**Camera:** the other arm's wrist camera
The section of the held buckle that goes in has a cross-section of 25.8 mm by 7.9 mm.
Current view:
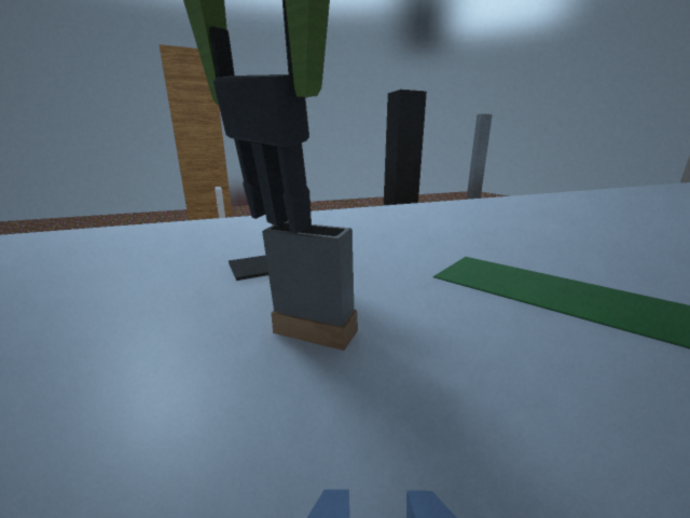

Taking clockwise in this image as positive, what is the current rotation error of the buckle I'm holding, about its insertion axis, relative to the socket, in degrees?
+17°
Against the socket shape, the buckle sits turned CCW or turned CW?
CW
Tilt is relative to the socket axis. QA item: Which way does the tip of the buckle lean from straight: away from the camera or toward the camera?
The tip leans 8° away from the camera.
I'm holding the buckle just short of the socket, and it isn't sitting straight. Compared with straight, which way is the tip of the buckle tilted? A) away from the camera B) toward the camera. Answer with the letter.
A
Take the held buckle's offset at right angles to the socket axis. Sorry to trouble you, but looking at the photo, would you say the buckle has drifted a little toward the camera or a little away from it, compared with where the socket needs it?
away
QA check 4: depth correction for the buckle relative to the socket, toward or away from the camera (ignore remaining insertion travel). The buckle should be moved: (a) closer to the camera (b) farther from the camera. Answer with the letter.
a
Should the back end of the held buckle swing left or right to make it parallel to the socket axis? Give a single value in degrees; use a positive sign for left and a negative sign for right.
-2
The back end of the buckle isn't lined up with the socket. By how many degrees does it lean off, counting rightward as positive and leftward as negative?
-2°
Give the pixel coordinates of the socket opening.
[306, 228]
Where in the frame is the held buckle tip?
[280, 221]
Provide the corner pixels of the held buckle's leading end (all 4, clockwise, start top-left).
[251, 217], [268, 209], [312, 224], [295, 234]
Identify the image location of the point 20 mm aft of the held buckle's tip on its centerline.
[270, 163]
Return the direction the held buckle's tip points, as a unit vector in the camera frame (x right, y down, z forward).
[0.05, 0.84, 0.54]
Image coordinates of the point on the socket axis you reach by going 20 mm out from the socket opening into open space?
[301, 170]
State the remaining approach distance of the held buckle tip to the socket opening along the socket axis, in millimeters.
2.6 mm
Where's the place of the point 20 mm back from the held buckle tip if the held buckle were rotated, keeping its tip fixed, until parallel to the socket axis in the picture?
[273, 162]
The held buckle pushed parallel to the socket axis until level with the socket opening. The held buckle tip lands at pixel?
[281, 228]
